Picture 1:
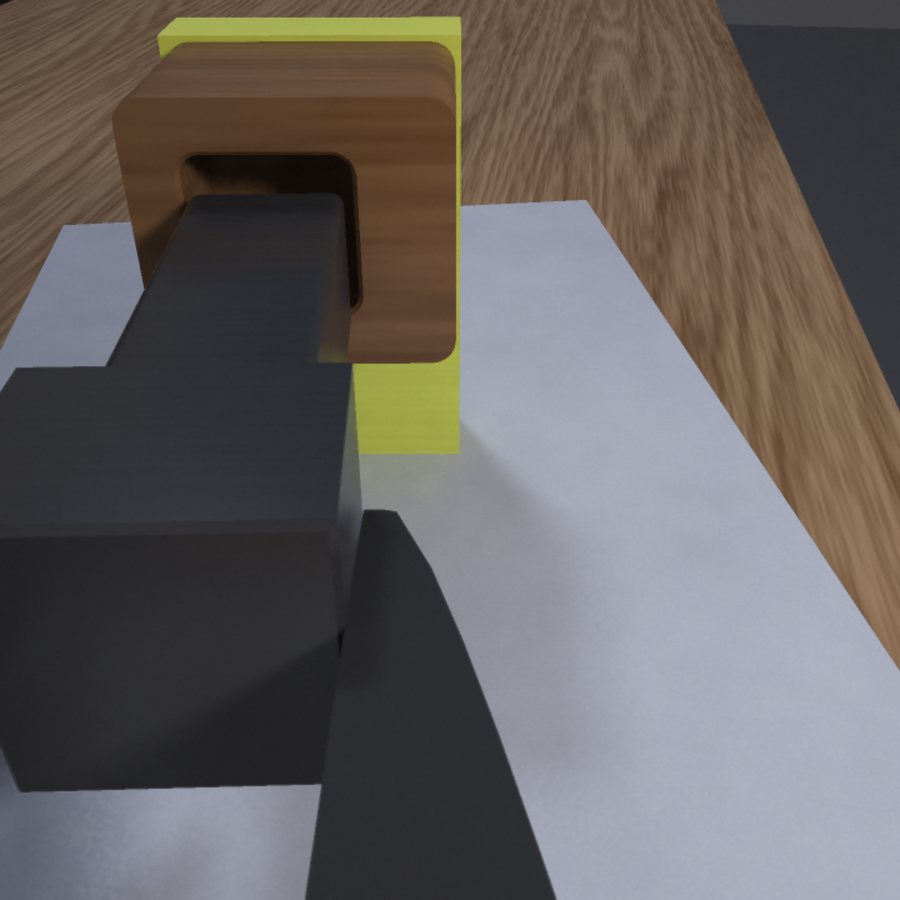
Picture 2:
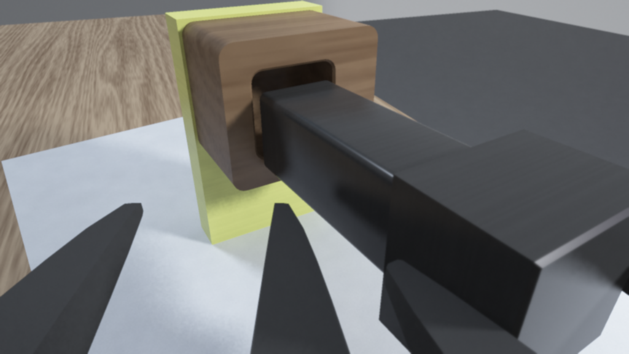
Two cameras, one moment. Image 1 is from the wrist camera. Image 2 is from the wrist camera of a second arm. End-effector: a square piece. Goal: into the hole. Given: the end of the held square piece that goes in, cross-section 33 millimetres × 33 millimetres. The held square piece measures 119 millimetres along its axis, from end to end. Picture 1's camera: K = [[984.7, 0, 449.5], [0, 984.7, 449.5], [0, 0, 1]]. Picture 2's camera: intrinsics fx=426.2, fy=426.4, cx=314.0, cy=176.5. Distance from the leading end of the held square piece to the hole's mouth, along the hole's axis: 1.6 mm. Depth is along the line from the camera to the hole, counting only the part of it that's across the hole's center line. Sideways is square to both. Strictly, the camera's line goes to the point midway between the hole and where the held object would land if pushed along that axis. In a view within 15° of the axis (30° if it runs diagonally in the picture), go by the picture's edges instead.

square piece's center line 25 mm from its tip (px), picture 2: (330, 146)
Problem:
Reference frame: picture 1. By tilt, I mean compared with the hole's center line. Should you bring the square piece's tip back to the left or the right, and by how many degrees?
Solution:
The right, 2°
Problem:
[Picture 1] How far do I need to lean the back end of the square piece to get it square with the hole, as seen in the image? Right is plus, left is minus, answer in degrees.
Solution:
-2°
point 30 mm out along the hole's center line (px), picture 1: (249, 300)
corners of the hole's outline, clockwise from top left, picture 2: (251, 73), (333, 60), (332, 140), (258, 160)
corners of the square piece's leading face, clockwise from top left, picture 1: (186, 194), (343, 193), (351, 331), (208, 333)
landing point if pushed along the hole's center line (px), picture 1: (273, 263)
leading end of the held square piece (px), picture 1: (272, 266)
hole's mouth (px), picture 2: (295, 110)
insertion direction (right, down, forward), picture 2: [-0.50, -0.43, 0.75]
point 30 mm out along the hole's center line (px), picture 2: (334, 136)
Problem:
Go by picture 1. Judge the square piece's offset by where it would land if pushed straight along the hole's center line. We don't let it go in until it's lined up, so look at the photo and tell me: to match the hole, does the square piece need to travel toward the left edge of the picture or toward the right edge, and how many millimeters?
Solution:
Toward the left edge, 2.1 mm
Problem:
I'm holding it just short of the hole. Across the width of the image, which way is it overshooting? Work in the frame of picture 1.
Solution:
To the right.
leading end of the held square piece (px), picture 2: (297, 124)
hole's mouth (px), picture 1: (272, 239)
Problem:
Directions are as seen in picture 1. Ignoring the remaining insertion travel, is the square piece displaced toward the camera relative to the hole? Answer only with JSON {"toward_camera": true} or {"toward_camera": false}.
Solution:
{"toward_camera": false}
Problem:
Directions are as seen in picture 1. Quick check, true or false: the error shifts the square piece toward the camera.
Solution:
False
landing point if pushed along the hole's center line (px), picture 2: (295, 123)
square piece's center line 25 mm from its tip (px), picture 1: (258, 318)
